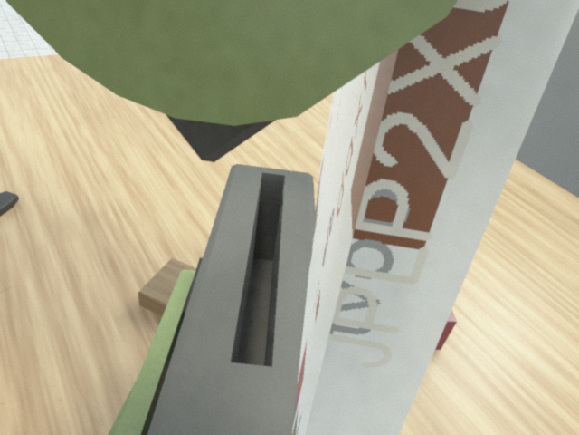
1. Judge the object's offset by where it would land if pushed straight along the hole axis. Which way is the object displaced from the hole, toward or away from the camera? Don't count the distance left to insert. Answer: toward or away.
toward
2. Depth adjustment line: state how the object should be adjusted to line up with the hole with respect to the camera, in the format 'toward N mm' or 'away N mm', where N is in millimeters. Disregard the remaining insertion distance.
away 37.4 mm
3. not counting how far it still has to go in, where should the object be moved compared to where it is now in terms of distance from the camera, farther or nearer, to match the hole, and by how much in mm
farther, 37.4 mm
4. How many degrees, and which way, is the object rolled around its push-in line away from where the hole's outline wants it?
4.7° clockwise.
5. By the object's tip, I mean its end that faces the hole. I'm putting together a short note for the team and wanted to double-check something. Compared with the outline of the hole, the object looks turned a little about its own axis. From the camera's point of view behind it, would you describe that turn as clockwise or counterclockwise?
Clockwise
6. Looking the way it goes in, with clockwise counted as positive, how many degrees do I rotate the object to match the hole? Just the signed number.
-4.7
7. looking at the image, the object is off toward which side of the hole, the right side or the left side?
the right side
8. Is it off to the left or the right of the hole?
right
